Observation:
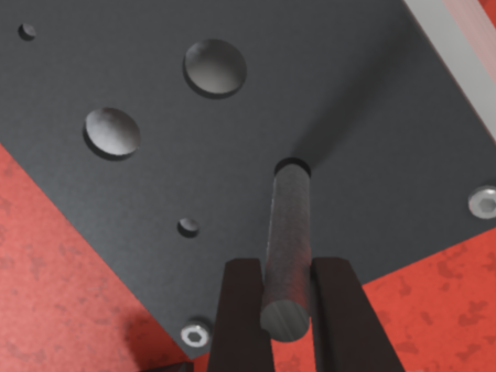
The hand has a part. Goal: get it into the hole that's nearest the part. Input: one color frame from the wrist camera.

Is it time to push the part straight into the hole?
No. Swing the part's back end 3 degrees left and 10 degrees to the far side, pivoting on its tip. Then guide it straight in.
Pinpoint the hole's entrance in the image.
[292, 173]
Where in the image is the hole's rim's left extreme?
[274, 170]
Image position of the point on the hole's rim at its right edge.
[310, 176]
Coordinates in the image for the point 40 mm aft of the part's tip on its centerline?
[286, 294]
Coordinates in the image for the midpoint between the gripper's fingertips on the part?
[283, 267]
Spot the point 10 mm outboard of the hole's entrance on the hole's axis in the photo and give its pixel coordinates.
[286, 206]
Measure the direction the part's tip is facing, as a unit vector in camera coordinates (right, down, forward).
[0.16, -0.38, 0.91]
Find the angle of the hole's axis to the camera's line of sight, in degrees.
31 degrees
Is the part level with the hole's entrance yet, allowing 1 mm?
Yes
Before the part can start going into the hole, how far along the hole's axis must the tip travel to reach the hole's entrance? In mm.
0.5 mm
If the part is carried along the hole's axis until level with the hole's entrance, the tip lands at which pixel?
[292, 173]
